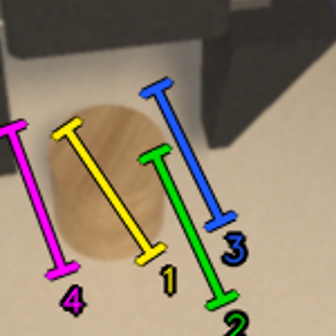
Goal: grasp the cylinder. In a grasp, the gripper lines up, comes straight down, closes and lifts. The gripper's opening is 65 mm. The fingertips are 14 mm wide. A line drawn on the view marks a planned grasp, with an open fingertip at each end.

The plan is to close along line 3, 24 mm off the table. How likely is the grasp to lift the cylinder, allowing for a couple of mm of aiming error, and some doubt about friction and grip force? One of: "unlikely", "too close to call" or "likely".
unlikely
